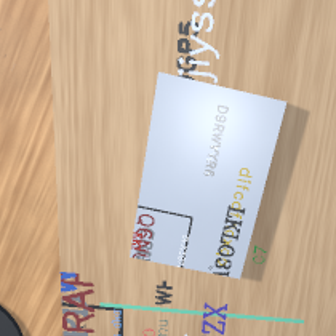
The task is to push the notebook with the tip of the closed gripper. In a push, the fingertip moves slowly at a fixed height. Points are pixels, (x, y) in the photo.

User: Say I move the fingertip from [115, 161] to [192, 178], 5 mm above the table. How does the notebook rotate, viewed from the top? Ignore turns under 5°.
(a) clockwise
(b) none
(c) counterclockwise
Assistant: b
